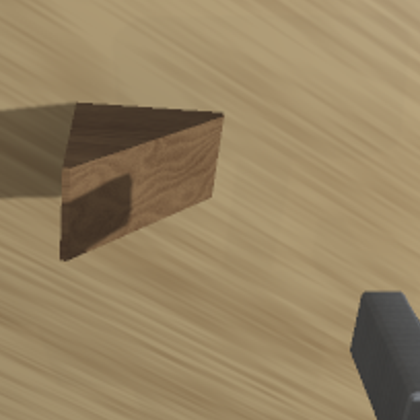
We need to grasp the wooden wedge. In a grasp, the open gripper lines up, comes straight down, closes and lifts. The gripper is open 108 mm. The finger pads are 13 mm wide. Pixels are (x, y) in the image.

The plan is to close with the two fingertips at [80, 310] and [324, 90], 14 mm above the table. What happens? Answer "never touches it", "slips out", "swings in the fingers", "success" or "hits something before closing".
slips out
